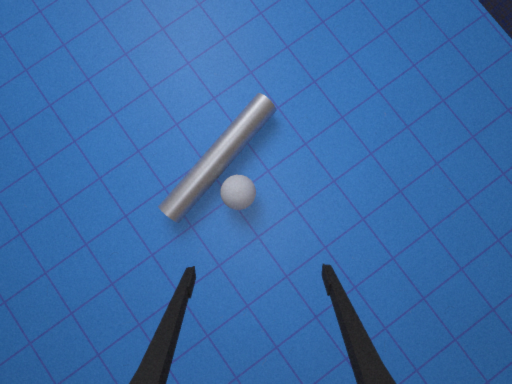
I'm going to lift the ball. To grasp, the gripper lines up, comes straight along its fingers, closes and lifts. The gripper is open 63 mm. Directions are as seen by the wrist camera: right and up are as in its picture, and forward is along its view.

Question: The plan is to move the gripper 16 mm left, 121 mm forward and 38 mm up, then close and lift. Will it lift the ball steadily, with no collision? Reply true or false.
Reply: true

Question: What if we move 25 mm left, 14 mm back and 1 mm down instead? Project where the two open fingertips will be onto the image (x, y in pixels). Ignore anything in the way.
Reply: [133, 283] and [272, 280]

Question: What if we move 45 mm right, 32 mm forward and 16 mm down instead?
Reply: [279, 284] and [384, 282]
